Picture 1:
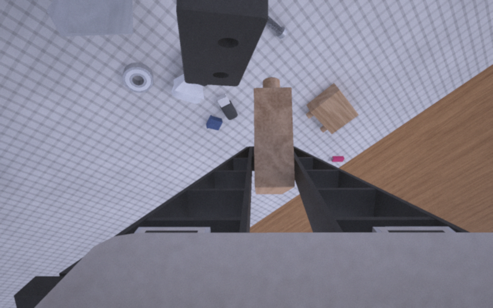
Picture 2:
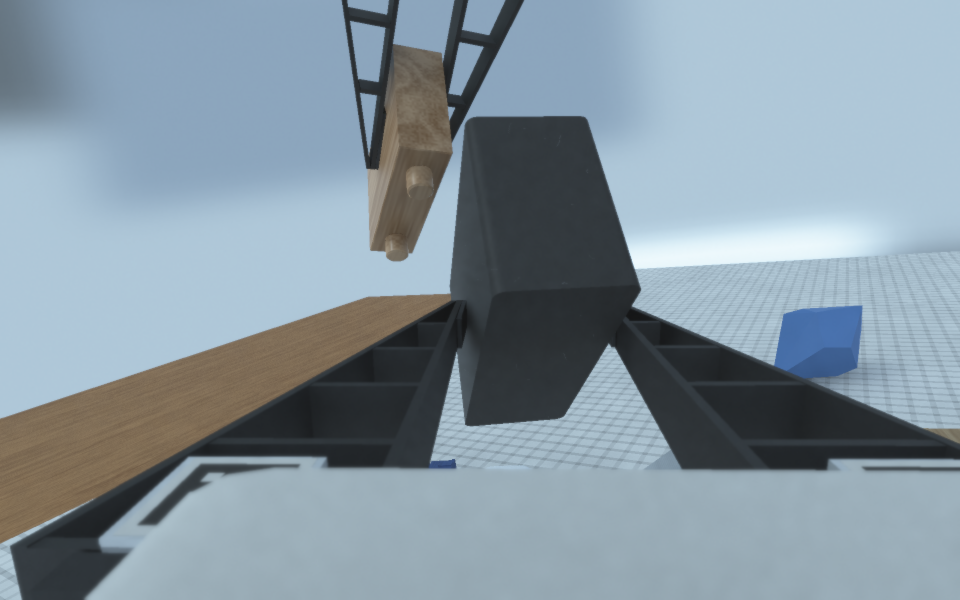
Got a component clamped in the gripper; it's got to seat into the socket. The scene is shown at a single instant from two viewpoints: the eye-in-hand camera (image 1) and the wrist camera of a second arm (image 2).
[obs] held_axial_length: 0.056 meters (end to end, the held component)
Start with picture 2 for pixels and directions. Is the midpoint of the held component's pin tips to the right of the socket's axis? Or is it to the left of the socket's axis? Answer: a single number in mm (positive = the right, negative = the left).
-30
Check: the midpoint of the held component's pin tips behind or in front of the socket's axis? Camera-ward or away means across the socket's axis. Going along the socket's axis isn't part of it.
Behind
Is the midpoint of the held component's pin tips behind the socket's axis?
Yes
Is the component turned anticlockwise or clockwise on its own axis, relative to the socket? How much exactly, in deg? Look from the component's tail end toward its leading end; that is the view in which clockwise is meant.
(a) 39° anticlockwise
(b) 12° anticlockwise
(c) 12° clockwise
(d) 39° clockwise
b
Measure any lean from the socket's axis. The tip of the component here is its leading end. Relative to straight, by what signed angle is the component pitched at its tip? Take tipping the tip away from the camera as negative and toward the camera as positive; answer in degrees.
-5°
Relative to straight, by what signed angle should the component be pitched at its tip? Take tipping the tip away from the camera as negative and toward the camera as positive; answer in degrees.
+5°
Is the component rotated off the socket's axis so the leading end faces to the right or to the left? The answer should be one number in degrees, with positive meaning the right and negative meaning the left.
-1
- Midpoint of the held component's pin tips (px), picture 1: (269, 95)
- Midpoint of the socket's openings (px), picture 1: (224, 61)
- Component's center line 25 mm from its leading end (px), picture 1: (270, 137)
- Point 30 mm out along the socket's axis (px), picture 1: (223, 118)
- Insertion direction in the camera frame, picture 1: [0.01, -1.00, 0.09]
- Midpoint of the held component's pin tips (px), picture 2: (407, 227)
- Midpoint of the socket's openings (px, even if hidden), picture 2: (494, 221)
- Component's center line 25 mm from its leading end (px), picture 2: (404, 172)
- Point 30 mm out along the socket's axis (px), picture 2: (483, 156)
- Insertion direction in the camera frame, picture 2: [0.12, 0.85, -0.52]
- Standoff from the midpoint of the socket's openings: 12 mm
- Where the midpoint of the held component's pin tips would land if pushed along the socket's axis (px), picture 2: (409, 253)
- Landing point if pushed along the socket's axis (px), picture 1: (269, 75)
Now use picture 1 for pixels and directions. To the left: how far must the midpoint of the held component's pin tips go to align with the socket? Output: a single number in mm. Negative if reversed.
25
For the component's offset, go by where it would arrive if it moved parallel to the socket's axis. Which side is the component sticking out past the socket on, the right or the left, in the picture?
right
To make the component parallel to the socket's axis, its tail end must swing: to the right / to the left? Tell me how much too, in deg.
Left, 1°
